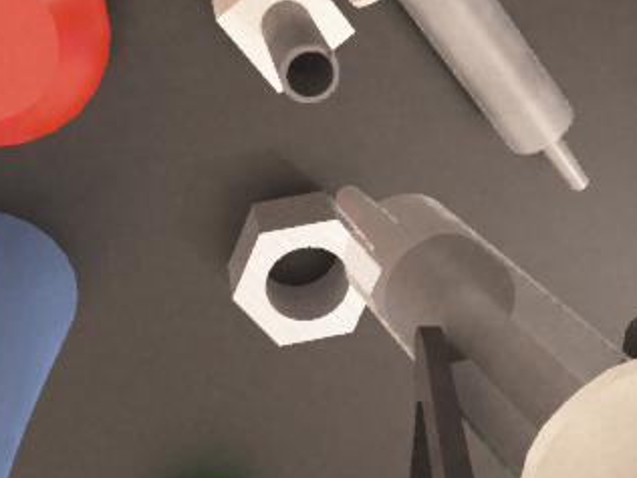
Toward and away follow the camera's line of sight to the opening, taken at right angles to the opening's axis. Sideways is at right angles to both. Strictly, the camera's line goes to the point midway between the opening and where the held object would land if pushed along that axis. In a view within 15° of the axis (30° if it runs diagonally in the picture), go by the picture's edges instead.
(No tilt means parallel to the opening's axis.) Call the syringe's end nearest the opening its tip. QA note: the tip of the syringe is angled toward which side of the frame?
Left
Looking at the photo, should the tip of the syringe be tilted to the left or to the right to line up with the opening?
To the right.
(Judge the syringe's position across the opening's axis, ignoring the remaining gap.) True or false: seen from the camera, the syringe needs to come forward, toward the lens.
True
